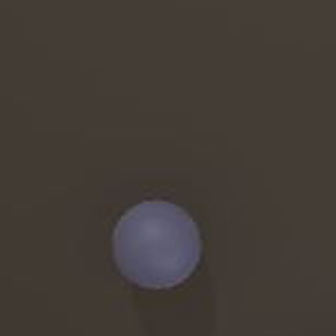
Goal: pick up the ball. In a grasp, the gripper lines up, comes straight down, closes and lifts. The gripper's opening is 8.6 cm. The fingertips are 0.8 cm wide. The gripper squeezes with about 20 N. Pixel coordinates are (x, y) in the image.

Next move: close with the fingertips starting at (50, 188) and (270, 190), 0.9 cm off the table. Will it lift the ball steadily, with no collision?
No.
